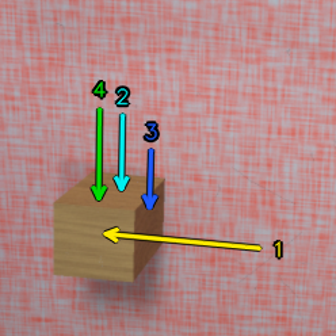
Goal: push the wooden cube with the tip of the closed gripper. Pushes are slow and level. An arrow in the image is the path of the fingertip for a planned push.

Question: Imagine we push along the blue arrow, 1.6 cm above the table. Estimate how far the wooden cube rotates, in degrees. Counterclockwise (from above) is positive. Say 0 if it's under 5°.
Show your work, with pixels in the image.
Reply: The push goes from (151, 150) to (149, 207).
In the image, it goes mostly down.
The center of mass is at (112, 224).
The push's line passes right of the center of mass.
Pushing down, right of the center of mass, turns it clockwise.
Answer: -16
